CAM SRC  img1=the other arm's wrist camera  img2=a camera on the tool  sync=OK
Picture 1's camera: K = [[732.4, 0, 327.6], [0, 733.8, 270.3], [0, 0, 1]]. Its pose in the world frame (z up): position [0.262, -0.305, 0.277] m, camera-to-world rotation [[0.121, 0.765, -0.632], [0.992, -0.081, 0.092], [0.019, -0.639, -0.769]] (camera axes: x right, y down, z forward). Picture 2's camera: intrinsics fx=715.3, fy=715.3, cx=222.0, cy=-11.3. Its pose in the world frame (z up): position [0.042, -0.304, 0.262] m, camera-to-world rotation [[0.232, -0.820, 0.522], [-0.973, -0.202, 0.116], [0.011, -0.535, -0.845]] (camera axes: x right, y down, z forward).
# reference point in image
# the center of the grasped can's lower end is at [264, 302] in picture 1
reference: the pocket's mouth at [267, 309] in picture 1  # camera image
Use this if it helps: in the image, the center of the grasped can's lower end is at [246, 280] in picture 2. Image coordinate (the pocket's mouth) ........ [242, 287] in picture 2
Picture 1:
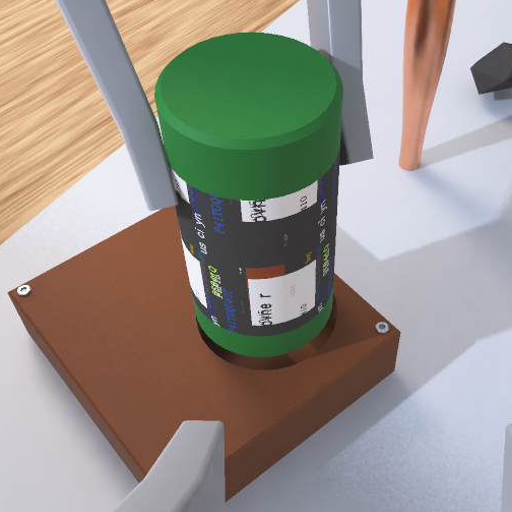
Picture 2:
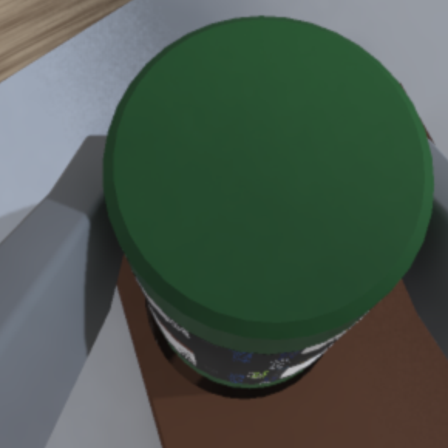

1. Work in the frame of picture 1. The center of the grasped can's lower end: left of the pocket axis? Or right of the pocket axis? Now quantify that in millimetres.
left, 0.9 mm

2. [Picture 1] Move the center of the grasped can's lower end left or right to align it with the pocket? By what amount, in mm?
right, 0.9 mm

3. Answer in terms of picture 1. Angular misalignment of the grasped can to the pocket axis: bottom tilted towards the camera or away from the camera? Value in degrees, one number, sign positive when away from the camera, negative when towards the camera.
0

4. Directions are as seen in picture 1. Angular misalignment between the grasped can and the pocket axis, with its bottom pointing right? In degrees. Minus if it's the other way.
0

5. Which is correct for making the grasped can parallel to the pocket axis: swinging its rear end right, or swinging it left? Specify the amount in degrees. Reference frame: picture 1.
0°

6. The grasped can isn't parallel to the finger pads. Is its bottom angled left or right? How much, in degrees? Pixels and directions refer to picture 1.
0°

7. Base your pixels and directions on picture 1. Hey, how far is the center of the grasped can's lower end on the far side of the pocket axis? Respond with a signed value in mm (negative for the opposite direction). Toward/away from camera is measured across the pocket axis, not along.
-1.0
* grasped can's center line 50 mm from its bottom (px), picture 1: [258, 215]
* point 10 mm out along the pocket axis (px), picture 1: [265, 294]
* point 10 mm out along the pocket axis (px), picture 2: [243, 280]
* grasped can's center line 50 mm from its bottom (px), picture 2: [254, 237]
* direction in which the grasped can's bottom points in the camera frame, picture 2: [0.00, 0.54, 0.84]
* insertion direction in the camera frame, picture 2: [-0.01, 0.53, 0.84]
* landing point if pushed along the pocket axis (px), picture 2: [245, 284]
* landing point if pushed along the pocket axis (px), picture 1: [265, 312]
